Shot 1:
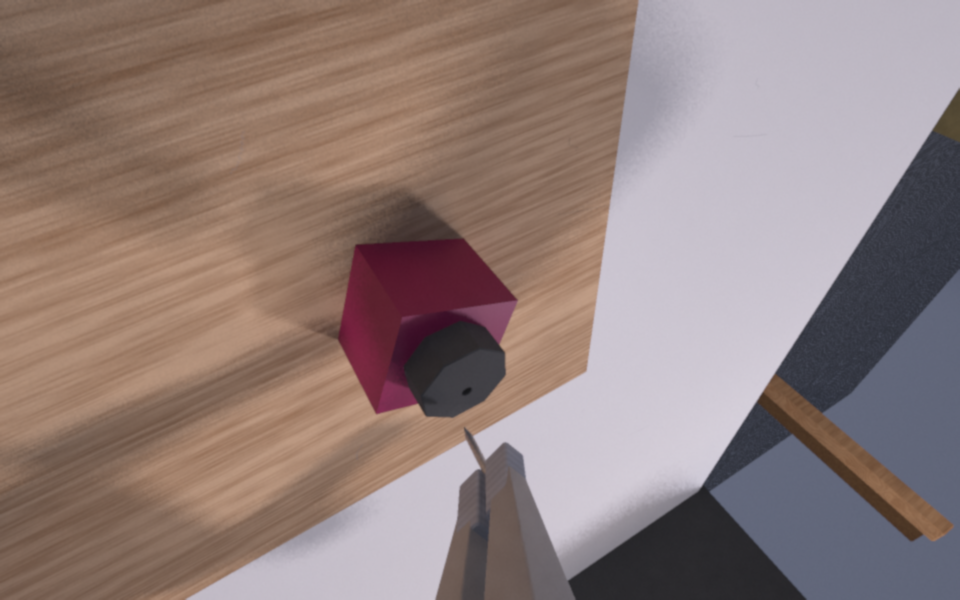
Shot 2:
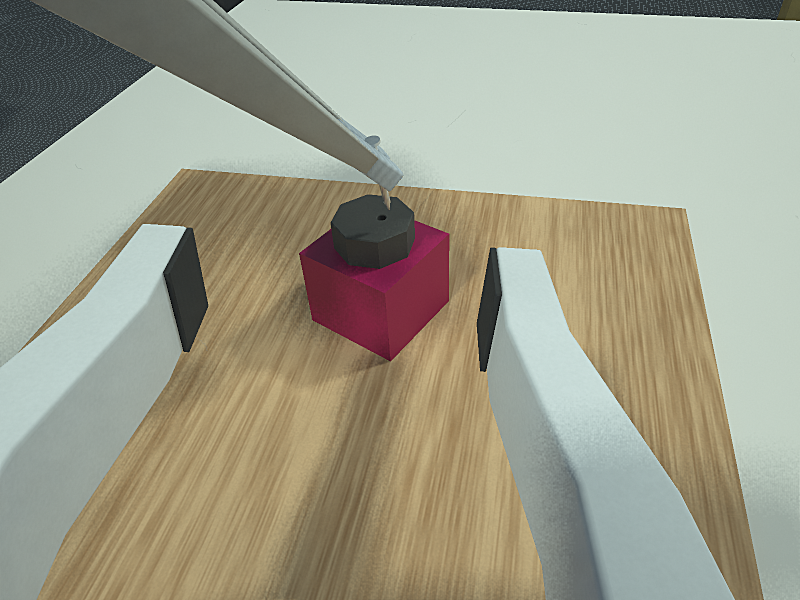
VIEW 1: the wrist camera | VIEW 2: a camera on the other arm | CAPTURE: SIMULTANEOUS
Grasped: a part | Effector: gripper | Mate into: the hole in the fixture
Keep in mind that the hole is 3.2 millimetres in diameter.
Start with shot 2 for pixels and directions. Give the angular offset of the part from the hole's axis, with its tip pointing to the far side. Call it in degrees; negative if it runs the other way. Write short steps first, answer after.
If it were straight, the part would be seen about 56° from end-on
It's seen about 52° from end-on
Its back end leans 56 - 52 = 4° to the near side, so its tip points to the far side
Answer: 4
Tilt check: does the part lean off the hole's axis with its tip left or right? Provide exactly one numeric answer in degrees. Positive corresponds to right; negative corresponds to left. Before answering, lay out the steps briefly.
Tip at (389,209)
20 mm back along its center line: (376,158)
If it were straight, that would be at (385,155)
The difference has a component of 9.1 px left
At about 3.28 px/mm, that's 9.1 / 3.28 = 2.8 mm
Its back end leans asin(2.8 / 20) = 8° that way, so its tip points right
Answer: 8
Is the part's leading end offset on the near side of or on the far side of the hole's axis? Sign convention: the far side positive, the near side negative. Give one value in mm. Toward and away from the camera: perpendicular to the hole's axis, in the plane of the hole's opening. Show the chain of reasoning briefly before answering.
Shot 2: tip at (389,209), hole at (381,217)
Shot 1: tip at (464,427), hole at (466,391)
Let g be the gap along the axis, d the offset away from shot 2's camera, and s the offset to the right in shot 2
s ≈ 2.7 mm
In shot 2 it looks 2.2 mm out along the axis: 0.82 g + 0.57 d = 2.2
In shot 1 it looks -6.3 mm across the axis (right is positive): 1.0 d + 0.05 s = -6.3
Solving: g = 7.2 mm, d = -6.4 mm
Answer: -6.4
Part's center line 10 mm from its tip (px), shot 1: (478,455)
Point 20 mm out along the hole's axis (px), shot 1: (503,446)
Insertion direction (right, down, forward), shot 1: [-0.50, -0.62, 0.60]
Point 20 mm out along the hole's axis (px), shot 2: (377,166)
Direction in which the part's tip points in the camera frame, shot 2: [0.18, 0.67, 0.72]
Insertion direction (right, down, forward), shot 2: [0.05, 0.73, 0.68]
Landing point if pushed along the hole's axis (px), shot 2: (390,227)
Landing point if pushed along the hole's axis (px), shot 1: (452,408)
